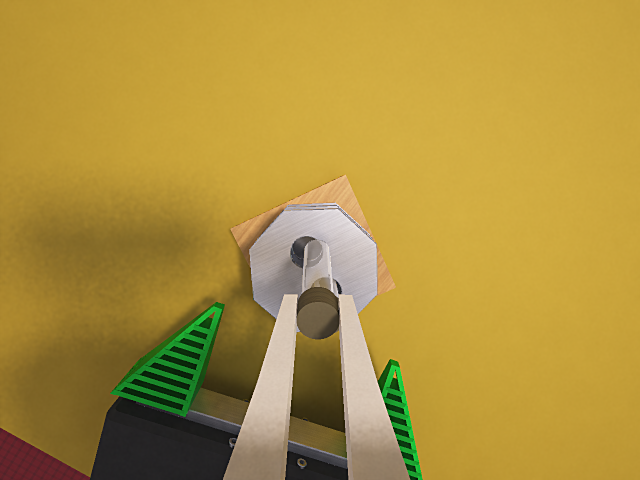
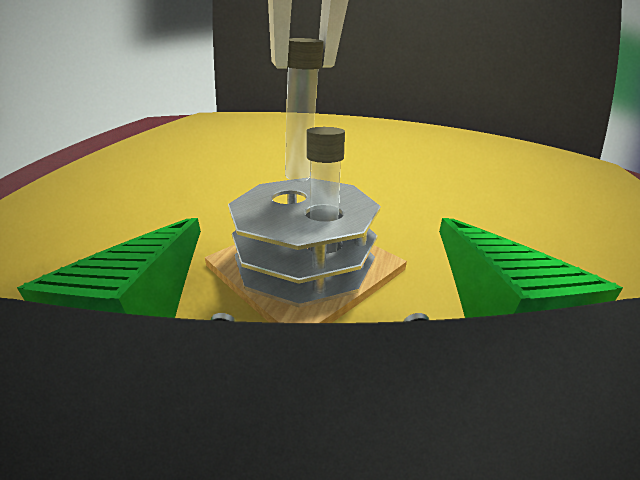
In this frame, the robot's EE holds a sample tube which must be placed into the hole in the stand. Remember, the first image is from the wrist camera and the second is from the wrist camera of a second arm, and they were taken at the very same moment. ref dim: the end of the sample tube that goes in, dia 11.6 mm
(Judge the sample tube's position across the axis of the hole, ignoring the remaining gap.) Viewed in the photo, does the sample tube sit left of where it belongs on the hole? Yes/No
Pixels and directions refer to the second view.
No
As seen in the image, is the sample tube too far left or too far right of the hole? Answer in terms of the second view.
Too far right
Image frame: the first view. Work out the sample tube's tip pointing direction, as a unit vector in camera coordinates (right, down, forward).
[-0.01, -0.36, 0.93]
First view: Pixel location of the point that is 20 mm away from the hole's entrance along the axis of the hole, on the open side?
[305, 262]
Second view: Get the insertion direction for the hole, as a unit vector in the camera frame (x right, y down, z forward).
[-0.01, 0.86, 0.51]
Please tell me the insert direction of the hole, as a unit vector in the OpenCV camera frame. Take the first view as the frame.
[-0.01, -0.19, 0.98]
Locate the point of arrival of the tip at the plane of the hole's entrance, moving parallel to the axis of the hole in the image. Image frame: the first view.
[316, 247]
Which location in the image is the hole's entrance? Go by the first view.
[306, 252]
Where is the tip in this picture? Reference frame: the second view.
[297, 175]
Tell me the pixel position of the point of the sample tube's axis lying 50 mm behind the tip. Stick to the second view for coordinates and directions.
[303, 63]
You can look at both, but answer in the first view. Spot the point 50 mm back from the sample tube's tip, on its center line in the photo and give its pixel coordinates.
[317, 306]
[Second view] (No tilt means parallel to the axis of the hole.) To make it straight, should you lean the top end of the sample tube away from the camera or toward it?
away
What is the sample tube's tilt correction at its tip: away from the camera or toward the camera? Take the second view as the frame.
The tip needs 10° toward the camera.
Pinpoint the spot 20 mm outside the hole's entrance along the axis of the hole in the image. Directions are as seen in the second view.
[288, 152]
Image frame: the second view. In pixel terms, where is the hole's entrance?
[289, 196]
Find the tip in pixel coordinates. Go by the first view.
[316, 250]
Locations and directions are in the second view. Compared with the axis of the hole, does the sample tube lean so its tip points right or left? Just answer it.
Left
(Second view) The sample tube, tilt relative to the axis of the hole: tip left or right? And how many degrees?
Left, 3 deg
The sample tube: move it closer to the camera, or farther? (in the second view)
Closer
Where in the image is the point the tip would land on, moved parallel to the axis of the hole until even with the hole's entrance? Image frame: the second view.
[298, 192]
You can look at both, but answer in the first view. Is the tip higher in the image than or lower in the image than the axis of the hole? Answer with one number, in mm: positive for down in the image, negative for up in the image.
-3
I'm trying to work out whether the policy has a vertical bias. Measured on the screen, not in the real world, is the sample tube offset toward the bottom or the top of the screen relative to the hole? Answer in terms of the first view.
Top
